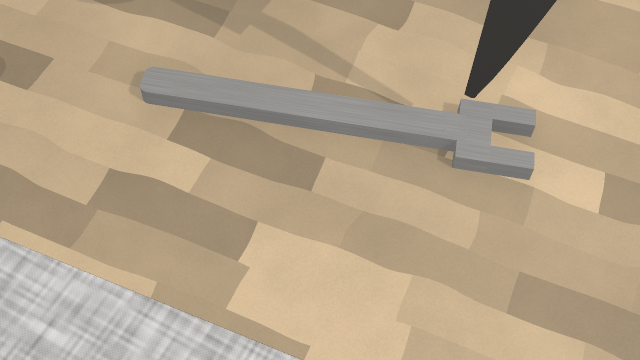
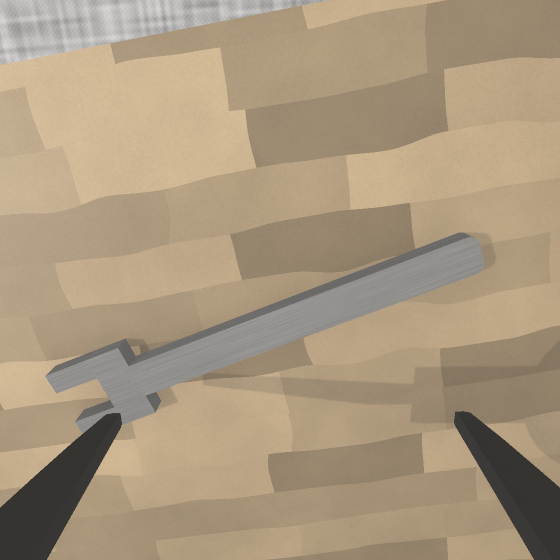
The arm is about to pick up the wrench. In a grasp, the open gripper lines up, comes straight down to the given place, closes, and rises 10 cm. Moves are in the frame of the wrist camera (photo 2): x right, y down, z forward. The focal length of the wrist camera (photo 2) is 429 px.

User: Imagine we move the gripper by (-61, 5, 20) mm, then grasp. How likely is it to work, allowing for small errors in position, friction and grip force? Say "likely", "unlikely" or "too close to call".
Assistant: unlikely

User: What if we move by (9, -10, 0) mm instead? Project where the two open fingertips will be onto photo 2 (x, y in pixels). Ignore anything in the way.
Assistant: (148, 388) and (481, 386)

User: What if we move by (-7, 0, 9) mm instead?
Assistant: (110, 410) and (422, 408)

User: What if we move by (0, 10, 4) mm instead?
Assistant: (125, 443) and (450, 442)
